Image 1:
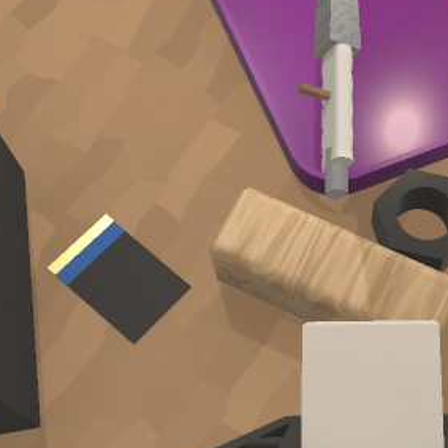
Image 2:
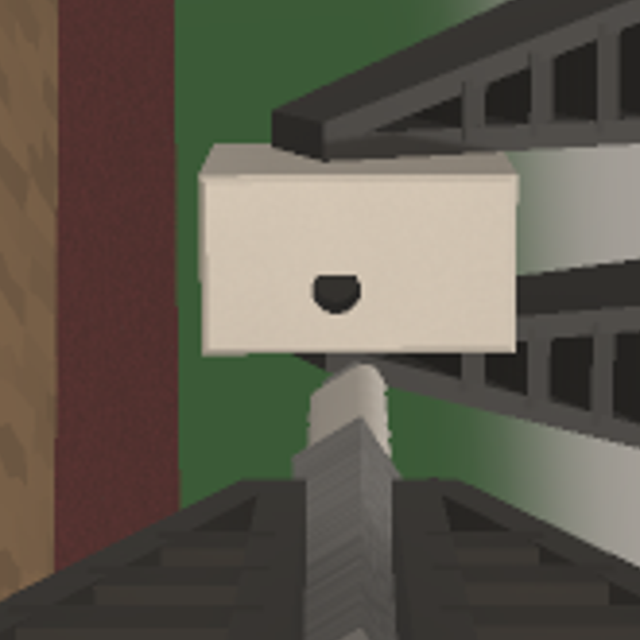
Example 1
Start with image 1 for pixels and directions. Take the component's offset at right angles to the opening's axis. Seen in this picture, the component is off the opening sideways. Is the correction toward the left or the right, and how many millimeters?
Toward the right, 3 mm

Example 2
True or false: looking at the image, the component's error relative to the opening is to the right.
False

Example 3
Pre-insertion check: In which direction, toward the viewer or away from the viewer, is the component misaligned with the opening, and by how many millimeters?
Toward the viewer, 1 mm

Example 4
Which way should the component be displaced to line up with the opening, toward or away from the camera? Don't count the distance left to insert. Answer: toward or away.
away

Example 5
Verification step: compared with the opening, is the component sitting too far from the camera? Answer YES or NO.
NO
